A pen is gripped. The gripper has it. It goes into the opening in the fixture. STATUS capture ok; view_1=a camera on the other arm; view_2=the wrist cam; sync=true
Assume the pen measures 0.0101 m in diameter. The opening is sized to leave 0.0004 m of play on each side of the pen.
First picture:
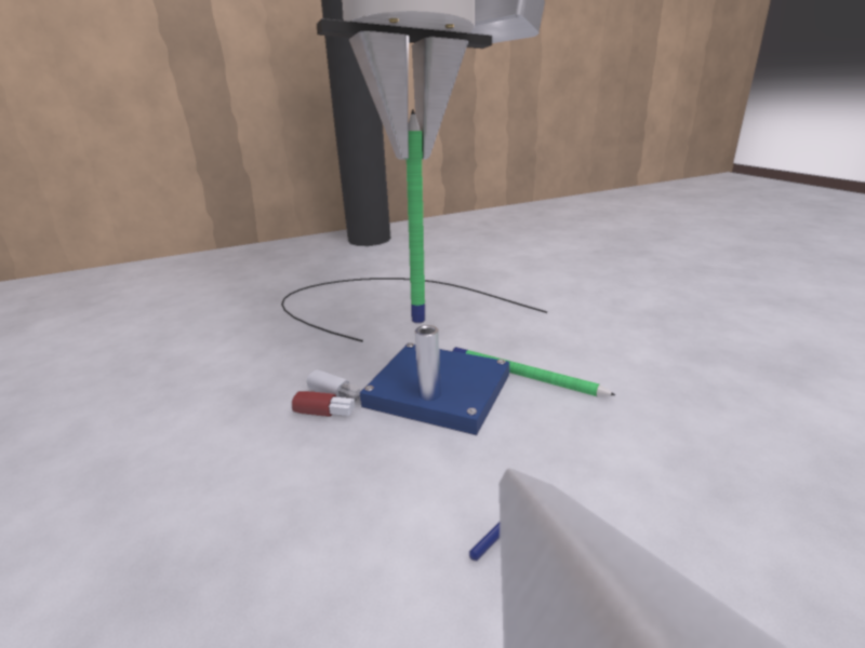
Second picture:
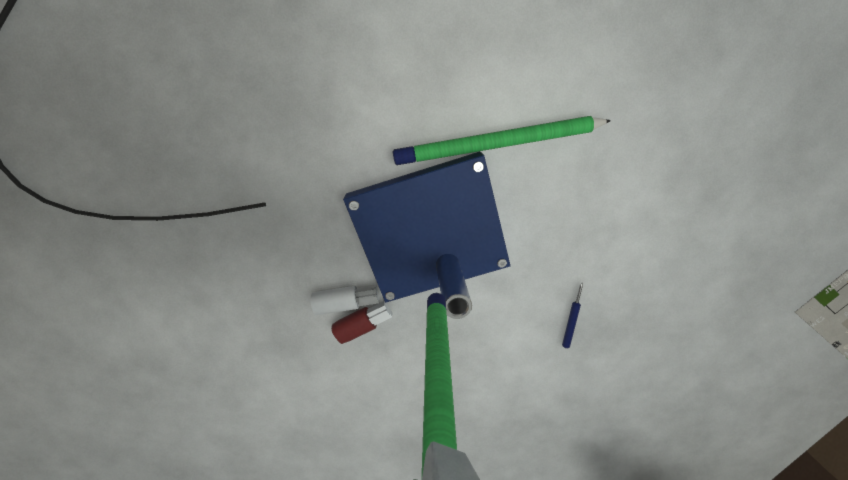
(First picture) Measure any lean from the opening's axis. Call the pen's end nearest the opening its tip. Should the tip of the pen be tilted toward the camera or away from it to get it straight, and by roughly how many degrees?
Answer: Away from the camera, 7.9°
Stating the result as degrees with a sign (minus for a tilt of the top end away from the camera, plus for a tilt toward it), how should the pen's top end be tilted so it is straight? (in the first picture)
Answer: +7.9°
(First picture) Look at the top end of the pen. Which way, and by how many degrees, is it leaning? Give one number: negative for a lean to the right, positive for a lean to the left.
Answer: -1.8°
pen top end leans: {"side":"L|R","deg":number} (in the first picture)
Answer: {"side":"R","deg":1.8}
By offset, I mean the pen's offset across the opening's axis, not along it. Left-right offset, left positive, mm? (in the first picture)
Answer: 5 mm
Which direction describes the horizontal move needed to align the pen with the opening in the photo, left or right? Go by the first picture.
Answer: Right
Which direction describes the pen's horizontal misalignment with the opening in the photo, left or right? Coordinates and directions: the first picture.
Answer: Left
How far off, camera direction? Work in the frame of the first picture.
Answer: 12 mm too far from the camera.
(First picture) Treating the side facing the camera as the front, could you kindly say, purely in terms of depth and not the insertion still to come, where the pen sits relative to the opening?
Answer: Behind it
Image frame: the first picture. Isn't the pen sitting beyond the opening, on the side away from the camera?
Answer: Yes
